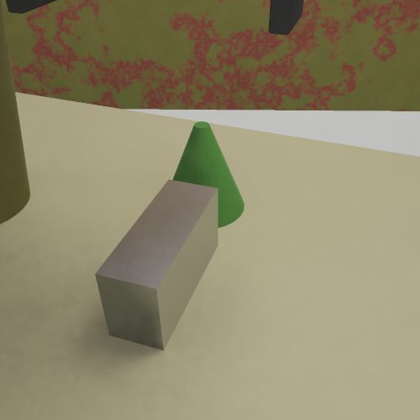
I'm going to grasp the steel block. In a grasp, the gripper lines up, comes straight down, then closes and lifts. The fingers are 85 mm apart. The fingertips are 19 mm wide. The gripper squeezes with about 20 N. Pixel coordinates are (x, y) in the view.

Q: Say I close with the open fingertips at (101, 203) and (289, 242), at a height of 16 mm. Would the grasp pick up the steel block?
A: Yes
